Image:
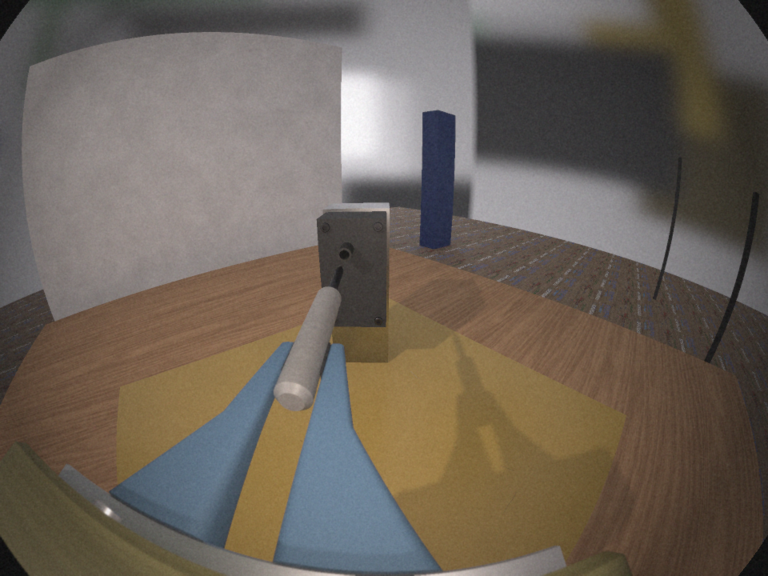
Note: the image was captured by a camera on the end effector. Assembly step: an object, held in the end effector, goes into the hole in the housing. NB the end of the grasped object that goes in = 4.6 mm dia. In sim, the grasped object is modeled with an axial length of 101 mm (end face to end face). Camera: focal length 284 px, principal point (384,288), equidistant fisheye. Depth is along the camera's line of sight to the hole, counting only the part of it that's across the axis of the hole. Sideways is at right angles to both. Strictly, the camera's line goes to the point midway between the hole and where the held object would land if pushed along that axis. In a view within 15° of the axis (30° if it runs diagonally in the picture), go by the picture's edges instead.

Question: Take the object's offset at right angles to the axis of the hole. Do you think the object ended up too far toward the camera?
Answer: No
